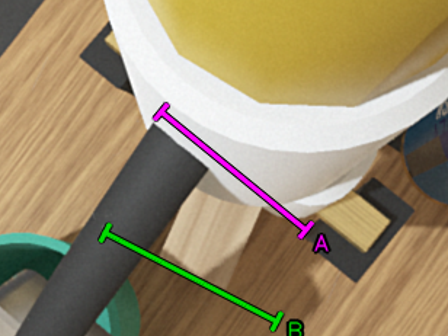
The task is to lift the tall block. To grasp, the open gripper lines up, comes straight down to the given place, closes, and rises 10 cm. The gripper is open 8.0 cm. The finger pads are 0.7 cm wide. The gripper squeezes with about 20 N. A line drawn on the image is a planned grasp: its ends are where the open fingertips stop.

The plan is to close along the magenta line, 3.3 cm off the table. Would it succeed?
Yes.
